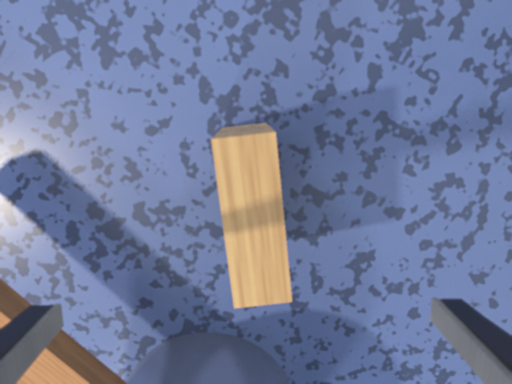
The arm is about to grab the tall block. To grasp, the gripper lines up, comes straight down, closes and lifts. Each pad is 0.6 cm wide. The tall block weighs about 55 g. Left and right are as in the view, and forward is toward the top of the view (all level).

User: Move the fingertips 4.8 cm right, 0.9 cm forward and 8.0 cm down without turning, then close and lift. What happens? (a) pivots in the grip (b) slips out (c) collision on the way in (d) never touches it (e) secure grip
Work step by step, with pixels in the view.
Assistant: Open fingertips: (250, 199) and (454, 197)
Their height above the table: 2.7 cm
Way in: a finger hits the tall block at (248, 232).
Answer: c

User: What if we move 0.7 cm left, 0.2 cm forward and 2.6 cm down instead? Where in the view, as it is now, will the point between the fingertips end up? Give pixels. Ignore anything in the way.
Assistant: (227, 265)
